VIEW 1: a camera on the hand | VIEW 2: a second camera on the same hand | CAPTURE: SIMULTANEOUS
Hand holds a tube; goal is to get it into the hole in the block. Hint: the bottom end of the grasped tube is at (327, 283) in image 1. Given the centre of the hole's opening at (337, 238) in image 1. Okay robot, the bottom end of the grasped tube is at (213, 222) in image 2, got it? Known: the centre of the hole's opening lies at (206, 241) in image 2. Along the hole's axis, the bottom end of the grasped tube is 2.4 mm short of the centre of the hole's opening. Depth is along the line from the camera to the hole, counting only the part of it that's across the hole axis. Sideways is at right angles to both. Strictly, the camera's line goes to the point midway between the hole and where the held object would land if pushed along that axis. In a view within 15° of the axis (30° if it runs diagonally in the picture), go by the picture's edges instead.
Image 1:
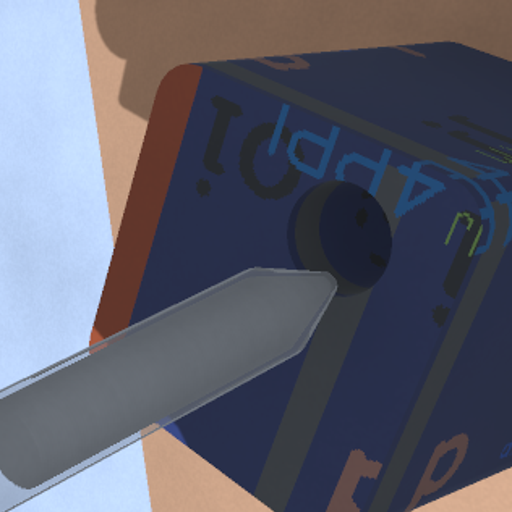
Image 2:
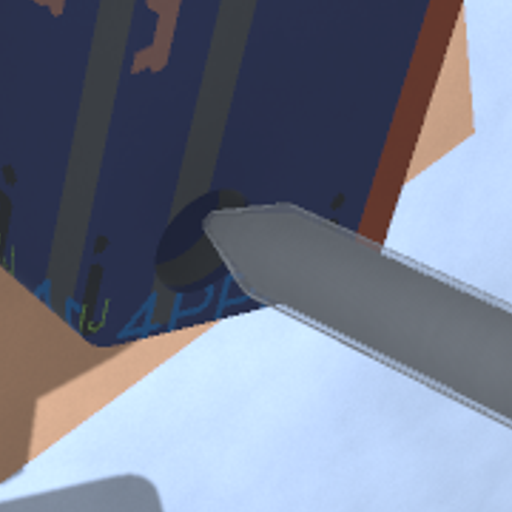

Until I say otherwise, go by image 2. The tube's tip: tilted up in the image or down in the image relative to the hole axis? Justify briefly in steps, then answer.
Tip at (213, 222)
30 mm back along its center line: (406, 315)
If it were straight, that would be at (398, 366)
The difference has a component of 45.1 px up in the image
At about 9.6 px/mm, that's 45.1 / 9.6 = 4.7 mm
Its rear end leans asin(4.7 / 30) = 9° that way, so its tip points down in the image
Answer: down
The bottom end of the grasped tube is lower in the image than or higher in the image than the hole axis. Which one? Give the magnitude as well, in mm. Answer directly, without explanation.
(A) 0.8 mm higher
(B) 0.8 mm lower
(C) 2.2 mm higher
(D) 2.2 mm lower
C
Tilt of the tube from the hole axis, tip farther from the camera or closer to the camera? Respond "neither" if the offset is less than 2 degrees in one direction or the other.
farther
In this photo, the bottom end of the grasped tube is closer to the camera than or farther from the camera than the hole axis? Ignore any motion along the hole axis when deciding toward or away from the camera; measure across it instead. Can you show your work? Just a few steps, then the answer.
Image 2: tip at (213, 222), hole at (206, 241)
Image 1: tip at (327, 283), hole at (337, 238)
Let g be the gap along the axis, d the offset away from image 2's camera, and s the offset downward in image 2
s ≈ -2.2 mm
In image 2 it looks -0.8 mm out along the axis: 0.79 g + 0.61 d = -0.8
In image 1 it looks 4.9 mm across the axis (down is positive): -0.96 d - 0.28 s = 4.9
Solving: g = 2.4 mm, d = -4.5 mm
Answer: closer
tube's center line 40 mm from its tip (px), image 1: (73, 413)
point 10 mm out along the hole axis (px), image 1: (283, 250)
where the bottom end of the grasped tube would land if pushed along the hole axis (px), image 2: (199, 211)
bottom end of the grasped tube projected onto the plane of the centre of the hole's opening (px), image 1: (340, 279)
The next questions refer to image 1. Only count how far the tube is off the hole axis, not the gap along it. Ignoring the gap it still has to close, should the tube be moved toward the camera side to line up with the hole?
Yes
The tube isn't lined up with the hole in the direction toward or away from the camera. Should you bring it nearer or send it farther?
Nearer
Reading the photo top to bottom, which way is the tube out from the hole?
Toward the bottom
